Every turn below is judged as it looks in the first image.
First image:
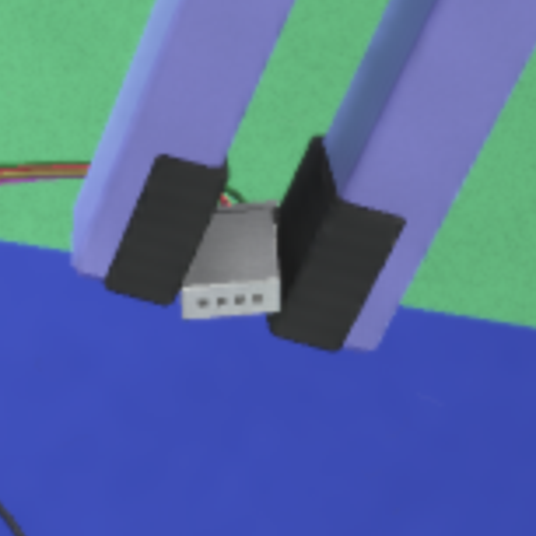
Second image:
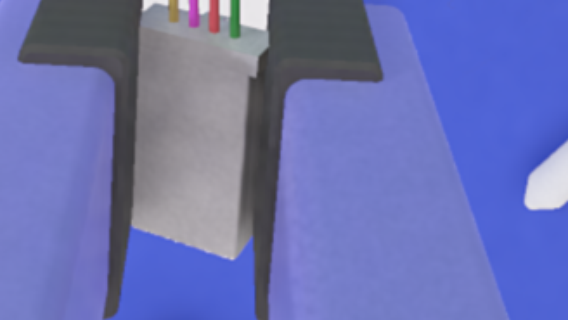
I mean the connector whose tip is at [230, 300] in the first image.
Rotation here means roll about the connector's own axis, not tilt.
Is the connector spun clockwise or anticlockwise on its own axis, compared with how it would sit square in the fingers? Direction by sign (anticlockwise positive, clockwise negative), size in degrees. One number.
24

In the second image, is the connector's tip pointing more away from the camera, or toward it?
away

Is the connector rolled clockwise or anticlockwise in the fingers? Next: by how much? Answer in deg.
anticlockwise, 24 deg
